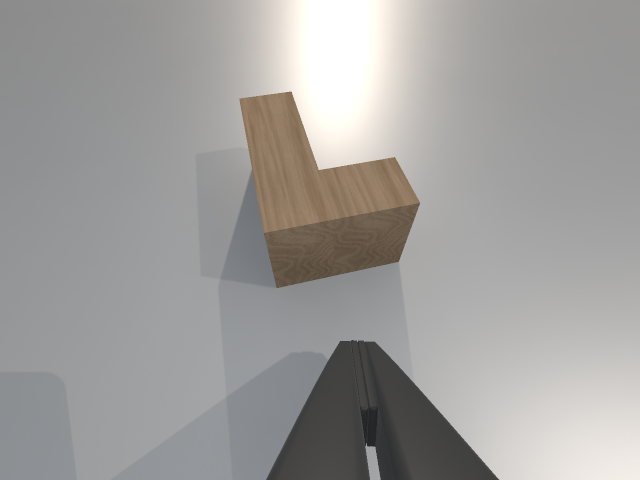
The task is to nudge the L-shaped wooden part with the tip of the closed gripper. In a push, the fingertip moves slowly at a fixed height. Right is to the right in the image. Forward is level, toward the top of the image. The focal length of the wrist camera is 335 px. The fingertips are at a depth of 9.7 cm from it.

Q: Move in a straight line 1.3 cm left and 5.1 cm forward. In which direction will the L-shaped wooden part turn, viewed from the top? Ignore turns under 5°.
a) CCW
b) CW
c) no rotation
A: c
